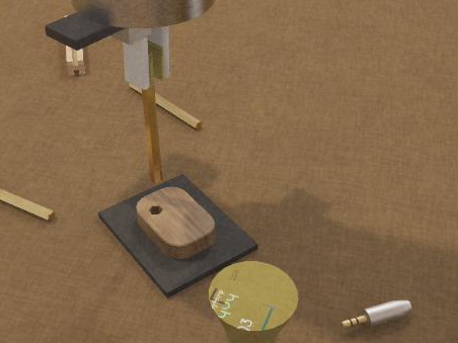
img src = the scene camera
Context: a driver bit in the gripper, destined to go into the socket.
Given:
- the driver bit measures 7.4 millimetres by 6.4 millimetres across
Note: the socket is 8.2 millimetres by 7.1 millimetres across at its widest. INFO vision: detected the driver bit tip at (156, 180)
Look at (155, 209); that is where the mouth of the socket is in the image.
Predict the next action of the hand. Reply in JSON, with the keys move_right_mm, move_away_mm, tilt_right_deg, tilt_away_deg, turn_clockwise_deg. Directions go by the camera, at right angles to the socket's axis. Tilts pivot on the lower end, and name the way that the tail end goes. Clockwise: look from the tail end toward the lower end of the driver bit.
{"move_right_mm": -1.8, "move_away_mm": -12.2, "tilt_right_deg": 1, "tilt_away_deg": -4, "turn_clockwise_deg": 13}
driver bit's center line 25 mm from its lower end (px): (153, 145)
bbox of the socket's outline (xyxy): [149, 205, 162, 214]
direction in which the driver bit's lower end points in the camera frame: [0.05, 0.85, 0.52]

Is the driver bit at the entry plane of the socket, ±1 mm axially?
no
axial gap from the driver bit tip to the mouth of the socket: 12.6 mm
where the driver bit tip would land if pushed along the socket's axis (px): (157, 195)
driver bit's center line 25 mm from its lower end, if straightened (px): (154, 147)
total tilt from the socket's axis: 4 degrees
